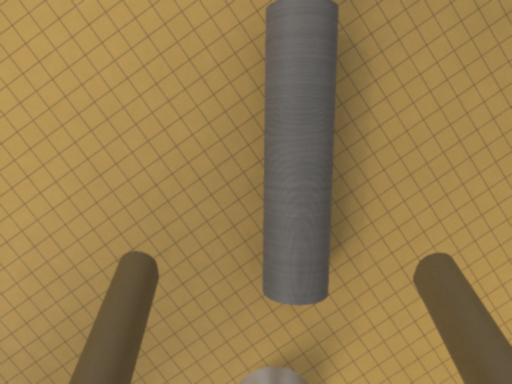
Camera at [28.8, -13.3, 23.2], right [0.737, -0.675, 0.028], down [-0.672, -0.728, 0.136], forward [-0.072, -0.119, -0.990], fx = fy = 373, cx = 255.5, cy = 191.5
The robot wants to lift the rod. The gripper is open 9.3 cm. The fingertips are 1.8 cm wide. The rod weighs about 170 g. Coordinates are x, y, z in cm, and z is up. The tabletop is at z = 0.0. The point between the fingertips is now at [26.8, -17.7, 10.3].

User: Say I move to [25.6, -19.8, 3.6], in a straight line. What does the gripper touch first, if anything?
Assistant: Nothing

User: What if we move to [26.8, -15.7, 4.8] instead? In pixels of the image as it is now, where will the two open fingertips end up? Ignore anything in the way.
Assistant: [155, 204] and [341, 205]

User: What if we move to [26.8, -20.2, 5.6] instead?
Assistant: [215, 272] and [402, 272]

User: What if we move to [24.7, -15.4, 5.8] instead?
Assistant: [113, 231] and [309, 232]

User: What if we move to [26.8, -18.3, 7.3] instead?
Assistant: [183, 256] and [393, 257]

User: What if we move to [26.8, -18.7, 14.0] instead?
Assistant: [153, 345] and [499, 344]

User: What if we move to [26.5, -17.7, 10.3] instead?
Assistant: [153, 274] and [409, 275]

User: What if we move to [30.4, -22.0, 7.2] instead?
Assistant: [300, 261] and [504, 262]
